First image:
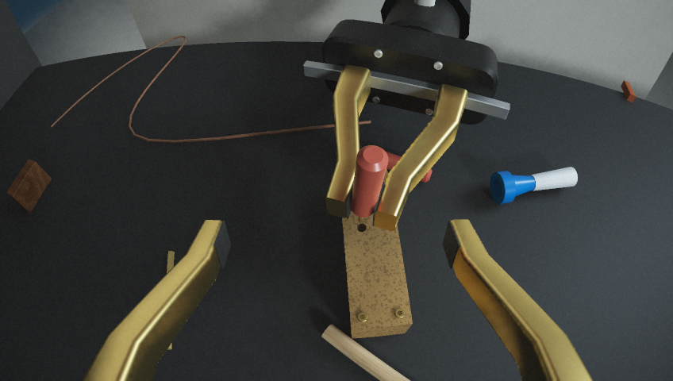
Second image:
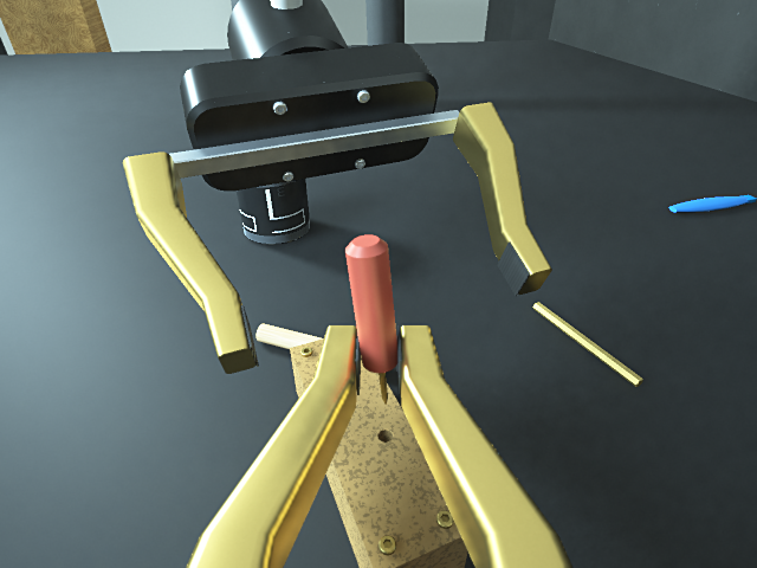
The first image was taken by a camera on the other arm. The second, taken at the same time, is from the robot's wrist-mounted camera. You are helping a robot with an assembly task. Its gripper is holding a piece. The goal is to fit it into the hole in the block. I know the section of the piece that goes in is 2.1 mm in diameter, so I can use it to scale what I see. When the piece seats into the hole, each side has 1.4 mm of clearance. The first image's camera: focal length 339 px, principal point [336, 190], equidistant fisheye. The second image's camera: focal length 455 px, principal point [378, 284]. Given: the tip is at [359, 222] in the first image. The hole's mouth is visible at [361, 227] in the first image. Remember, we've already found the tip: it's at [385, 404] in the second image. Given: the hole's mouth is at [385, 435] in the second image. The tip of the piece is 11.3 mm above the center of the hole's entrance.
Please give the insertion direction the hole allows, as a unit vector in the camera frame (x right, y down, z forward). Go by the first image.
[0.05, 0.56, 0.83]

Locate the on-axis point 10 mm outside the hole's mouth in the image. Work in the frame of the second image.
[385, 415]

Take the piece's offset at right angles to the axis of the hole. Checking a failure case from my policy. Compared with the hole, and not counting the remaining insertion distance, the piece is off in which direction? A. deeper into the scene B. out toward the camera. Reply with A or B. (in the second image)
A

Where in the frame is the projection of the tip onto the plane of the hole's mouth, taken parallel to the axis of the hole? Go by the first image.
[359, 233]

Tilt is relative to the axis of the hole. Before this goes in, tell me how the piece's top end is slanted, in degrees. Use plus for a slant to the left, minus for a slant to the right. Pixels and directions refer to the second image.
+5.5°

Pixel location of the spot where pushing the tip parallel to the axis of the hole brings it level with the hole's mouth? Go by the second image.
[385, 427]

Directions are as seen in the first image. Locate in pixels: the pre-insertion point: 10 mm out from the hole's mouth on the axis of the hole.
[361, 218]

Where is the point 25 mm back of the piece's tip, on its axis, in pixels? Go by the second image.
[378, 342]

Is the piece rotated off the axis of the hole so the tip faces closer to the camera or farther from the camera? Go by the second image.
closer

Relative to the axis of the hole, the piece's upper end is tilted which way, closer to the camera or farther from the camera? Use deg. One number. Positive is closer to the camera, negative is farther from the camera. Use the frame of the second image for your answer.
-4.2

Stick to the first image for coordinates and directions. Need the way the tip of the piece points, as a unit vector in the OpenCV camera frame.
[-0.02, 0.48, 0.88]

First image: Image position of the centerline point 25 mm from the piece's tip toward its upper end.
[364, 199]
